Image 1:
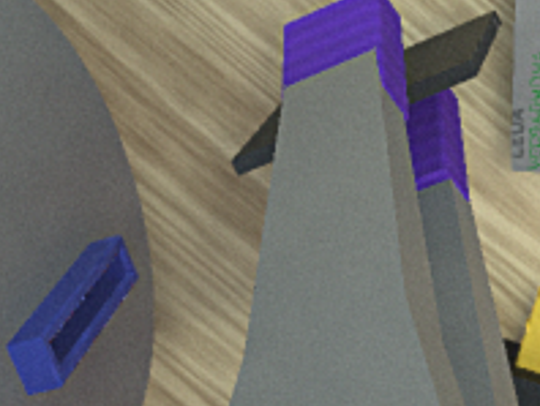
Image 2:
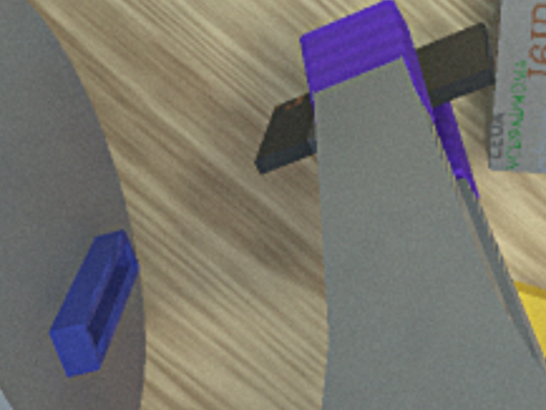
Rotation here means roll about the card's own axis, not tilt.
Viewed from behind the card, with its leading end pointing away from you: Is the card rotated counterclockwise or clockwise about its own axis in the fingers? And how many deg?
clockwise, 28.2 deg

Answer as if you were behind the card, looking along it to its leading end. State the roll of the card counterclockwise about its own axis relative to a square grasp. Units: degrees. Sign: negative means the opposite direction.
-28.2

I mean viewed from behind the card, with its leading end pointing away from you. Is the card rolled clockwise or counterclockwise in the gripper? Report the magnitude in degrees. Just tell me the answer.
clockwise, 28.2 deg
